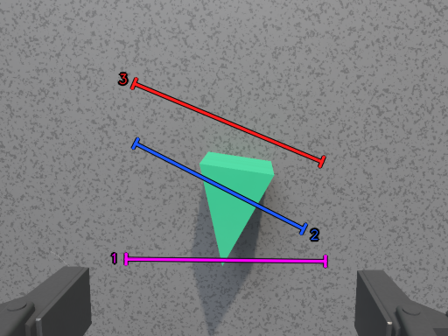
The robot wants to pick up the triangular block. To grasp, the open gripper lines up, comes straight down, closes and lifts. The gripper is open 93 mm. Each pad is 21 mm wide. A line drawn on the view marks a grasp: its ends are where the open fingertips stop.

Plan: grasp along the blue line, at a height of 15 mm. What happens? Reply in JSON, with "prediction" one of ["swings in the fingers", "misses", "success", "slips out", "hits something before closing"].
{"prediction": "success"}
